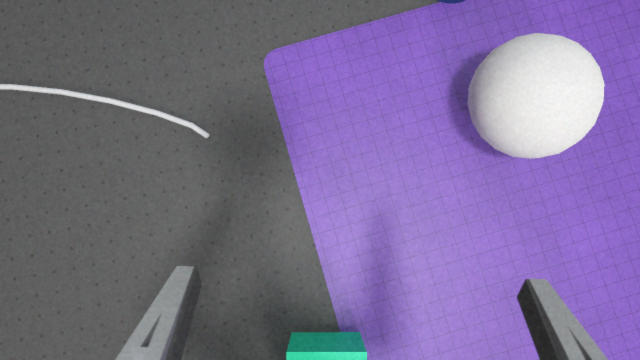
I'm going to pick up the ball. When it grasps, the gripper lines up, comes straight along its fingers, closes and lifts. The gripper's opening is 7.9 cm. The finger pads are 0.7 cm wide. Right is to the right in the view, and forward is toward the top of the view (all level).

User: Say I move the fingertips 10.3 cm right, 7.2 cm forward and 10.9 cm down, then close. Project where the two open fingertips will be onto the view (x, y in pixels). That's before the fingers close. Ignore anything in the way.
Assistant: [467, 105] and [624, 110]

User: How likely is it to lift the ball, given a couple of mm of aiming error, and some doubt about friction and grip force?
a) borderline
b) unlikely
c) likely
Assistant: c

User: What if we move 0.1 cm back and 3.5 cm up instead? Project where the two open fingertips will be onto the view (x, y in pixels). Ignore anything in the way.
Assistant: [143, 308] and [613, 325]

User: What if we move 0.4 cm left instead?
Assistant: [183, 276] and [503, 287]

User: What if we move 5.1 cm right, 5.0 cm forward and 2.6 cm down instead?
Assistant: [387, 105] and [639, 113]

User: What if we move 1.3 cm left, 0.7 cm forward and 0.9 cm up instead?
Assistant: [130, 248] and [478, 261]

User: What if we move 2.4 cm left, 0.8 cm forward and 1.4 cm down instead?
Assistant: [130, 240] and [412, 250]
